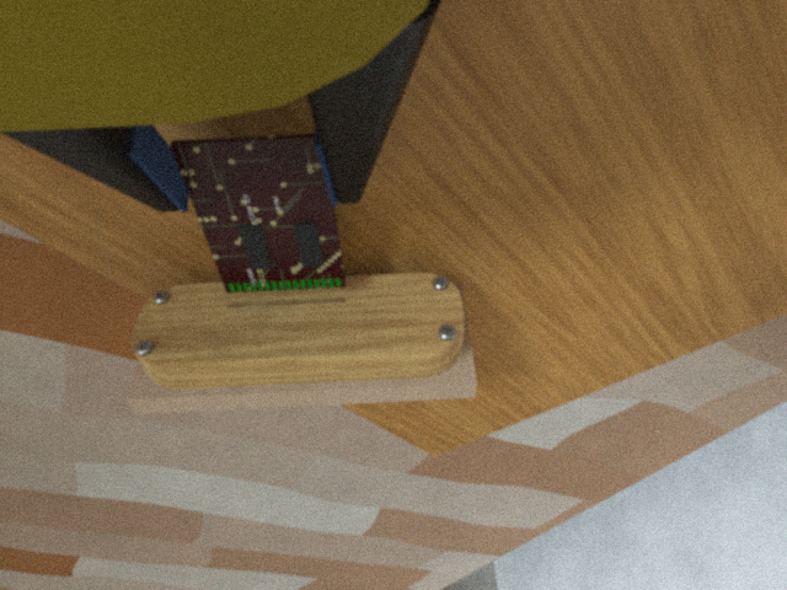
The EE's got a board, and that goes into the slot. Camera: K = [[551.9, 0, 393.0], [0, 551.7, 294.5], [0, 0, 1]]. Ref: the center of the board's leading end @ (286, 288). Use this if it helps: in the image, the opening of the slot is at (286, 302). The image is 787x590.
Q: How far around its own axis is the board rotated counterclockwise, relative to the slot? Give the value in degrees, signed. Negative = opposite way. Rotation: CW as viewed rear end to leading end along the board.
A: 0
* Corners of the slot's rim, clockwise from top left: (228, 302), (345, 296), (345, 302), (227, 308)
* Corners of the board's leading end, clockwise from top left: (227, 289), (346, 283), (345, 287), (226, 293)
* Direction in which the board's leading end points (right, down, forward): [0.04, 0.67, 0.74]
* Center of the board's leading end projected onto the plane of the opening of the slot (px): (290, 302)
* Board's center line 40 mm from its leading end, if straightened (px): (255, 171)
